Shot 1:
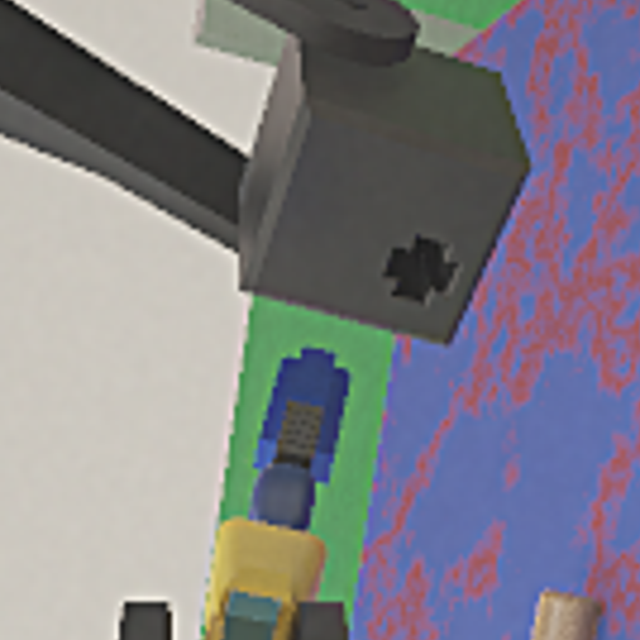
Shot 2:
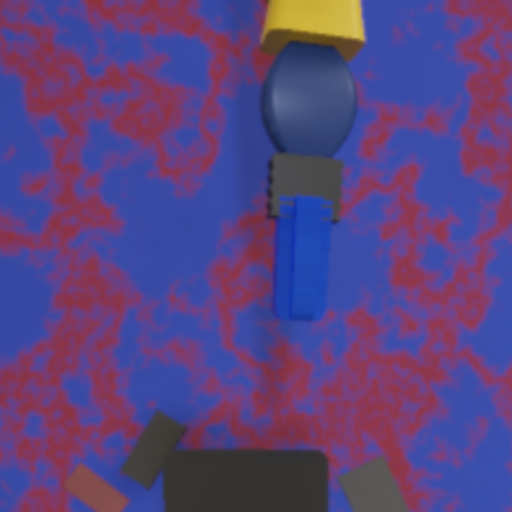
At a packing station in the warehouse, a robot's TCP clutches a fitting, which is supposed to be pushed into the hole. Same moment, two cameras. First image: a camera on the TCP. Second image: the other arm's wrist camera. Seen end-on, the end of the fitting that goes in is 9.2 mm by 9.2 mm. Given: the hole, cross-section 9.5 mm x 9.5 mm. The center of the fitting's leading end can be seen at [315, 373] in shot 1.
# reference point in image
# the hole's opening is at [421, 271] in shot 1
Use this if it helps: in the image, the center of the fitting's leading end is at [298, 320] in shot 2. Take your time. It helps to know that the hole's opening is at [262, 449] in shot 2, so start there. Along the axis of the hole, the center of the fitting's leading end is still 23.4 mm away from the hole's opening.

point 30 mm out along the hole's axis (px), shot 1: [444, 392]
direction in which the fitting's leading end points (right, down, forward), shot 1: [0.13, -0.67, 0.73]
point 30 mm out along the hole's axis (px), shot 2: [262, 299]
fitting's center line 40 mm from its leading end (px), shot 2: [310, 61]
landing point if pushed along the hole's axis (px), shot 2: [296, 449]
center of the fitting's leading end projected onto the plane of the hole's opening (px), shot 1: [308, 281]

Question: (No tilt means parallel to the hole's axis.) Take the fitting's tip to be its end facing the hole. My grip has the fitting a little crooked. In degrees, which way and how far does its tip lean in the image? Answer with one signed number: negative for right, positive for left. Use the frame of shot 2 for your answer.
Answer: 2°

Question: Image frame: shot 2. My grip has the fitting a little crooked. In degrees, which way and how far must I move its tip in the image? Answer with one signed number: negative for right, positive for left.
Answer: -2°

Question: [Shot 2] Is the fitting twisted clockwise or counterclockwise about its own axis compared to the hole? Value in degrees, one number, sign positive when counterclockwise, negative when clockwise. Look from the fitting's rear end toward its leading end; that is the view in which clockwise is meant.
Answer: 8

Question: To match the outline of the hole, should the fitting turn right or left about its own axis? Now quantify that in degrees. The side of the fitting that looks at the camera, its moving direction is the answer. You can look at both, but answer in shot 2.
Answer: left, 8 degrees

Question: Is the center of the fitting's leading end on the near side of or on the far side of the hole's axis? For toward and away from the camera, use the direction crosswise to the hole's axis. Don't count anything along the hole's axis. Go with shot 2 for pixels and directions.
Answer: near side

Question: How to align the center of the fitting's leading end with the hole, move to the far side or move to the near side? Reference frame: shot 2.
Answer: far side

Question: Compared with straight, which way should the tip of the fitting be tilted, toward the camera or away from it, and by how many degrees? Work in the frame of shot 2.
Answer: Toward the camera, 9°

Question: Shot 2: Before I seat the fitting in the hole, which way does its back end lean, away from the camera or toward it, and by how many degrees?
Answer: Toward the camera, by 9 degrees.

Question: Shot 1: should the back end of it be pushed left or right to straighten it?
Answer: right

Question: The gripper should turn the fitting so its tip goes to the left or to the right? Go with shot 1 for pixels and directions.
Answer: So the tip goes to the left.
